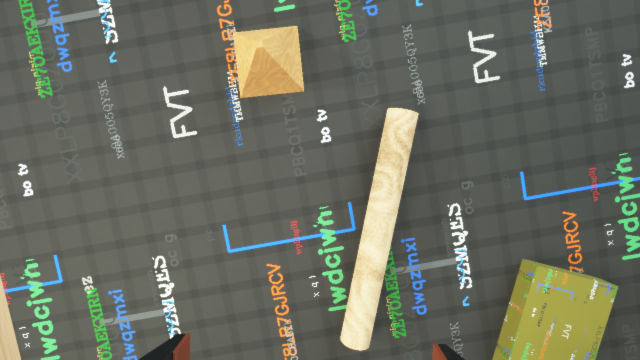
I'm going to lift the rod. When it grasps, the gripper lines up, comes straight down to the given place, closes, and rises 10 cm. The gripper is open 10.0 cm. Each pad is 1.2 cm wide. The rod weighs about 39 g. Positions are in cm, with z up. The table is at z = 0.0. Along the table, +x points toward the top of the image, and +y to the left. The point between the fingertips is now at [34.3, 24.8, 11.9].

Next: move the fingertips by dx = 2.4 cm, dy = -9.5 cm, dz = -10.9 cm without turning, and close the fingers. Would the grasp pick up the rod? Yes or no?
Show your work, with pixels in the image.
Open fingertips: [376, 231] and [513, 237]
Their height above the table: 1.1 cm
Way in: a finger hits the rod at [378, 242].
Answer: No

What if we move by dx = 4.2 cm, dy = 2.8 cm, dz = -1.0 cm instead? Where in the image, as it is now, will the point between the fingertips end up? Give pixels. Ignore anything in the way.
[246, 246]

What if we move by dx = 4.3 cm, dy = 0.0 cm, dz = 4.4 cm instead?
[307, 293]

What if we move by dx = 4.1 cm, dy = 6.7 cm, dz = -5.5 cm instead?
[196, 226]

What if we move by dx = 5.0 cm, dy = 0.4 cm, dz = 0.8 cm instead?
[299, 235]

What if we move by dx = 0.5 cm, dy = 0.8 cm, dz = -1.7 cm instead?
[296, 319]

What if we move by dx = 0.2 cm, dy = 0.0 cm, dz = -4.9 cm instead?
[313, 297]

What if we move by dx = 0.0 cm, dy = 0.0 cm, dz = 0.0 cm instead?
[310, 351]

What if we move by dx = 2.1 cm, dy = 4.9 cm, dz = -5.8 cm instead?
[229, 260]
